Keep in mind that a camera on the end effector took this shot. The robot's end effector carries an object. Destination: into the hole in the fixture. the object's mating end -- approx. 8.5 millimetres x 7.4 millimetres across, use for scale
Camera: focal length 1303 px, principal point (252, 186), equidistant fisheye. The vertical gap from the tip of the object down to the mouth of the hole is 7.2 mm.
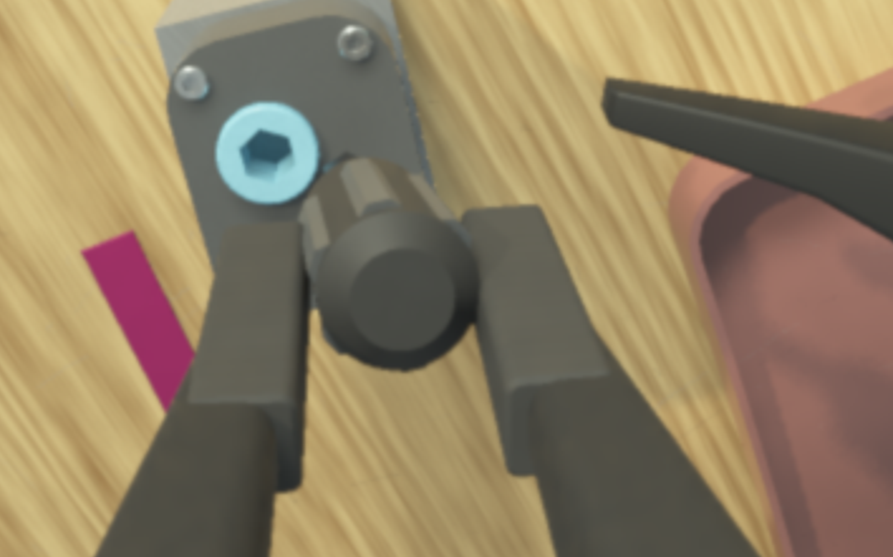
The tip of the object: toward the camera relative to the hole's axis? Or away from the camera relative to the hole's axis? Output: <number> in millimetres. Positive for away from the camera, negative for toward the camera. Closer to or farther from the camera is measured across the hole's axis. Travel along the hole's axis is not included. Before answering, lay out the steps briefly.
Leading end at (348, 178), hole at (267, 156)
Gap along the axis ≈ 7.2 mm
Pushed straight in, it lands at (347, 164)
Its miss has a component of 2.6 px away from the camera
Scale that way ≈ 6.08 px/mm
Offset = 2.6 / 6.08 = 0.4 mm
Final answer: 0.4
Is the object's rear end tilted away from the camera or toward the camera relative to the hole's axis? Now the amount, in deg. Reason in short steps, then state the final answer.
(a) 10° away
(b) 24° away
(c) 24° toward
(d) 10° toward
Leading end at (348, 178)
50 mm back along its center line: (378, 245)
If it were straight, that would be at (352, 314)
The difference has a component of 67.6 px toward the camera
At about 8.04 px/mm, that's 67.6 / 8.04 = 8.4 mm
Its rear end leans asin(8.4 / 50) = 10° that way, so its leading end points away from the camera
Final answer: d
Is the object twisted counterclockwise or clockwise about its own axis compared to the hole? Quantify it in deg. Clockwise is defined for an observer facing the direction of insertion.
clockwise, 9°
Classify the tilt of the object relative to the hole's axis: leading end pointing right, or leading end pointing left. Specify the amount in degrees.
left, 3°
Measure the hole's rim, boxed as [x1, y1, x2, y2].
[239, 129, 295, 183]
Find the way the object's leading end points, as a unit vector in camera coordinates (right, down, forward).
[0.00, -0.16, 0.99]
